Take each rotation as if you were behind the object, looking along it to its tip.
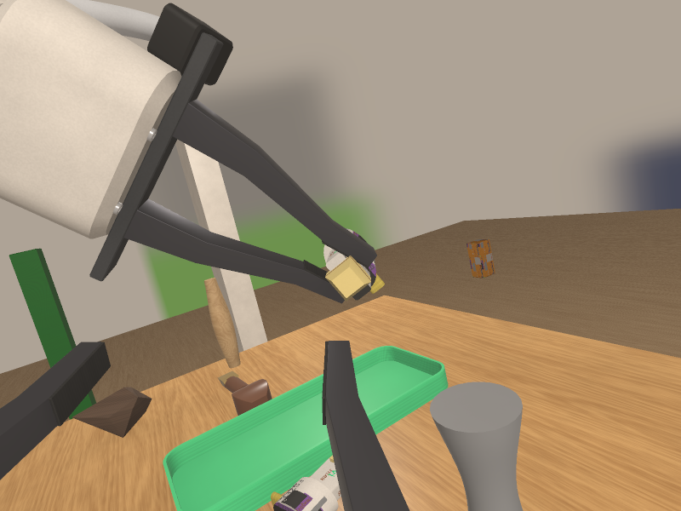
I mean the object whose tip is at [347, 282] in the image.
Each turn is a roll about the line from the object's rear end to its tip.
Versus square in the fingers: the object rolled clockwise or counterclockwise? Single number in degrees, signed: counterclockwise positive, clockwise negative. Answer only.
+16
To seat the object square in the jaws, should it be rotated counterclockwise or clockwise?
clockwise
